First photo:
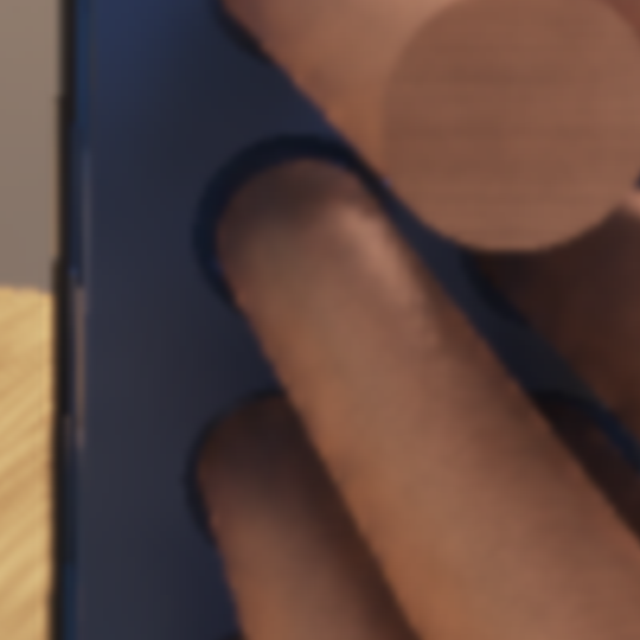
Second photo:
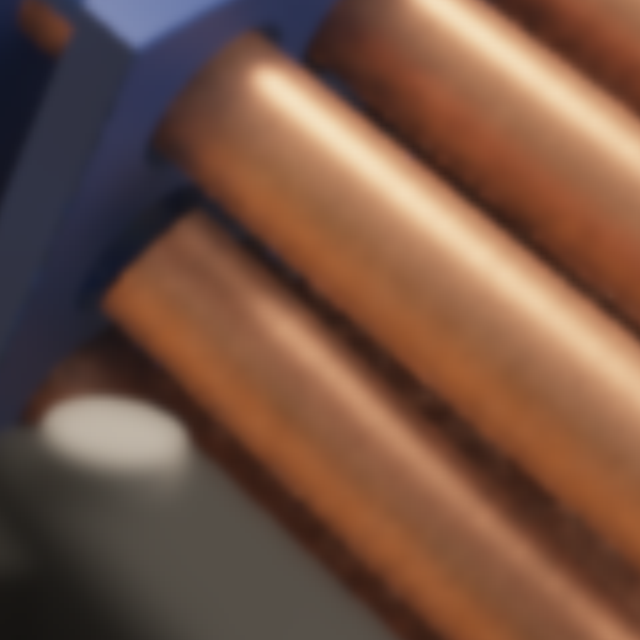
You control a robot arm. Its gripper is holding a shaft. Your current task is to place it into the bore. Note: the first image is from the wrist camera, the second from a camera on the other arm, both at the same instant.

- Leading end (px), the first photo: (297, 236)
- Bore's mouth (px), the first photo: (293, 232)
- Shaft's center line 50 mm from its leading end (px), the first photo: (465, 497)
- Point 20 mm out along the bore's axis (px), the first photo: (328, 286)
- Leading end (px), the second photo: (150, 258)
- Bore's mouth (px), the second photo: (139, 249)
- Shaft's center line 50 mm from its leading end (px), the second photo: (496, 585)
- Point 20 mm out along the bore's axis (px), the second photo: (271, 369)
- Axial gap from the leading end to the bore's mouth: 1.6 mm
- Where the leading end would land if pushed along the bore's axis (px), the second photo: (139, 248)
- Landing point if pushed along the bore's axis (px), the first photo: (294, 232)
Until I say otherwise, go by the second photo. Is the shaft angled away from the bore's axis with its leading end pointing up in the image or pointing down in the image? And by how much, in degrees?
Up, 1 degree
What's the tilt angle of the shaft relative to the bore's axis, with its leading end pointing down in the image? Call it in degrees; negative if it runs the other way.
-1
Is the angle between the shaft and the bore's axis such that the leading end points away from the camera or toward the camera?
Toward
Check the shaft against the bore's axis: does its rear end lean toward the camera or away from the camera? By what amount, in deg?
Away, 11 degrees
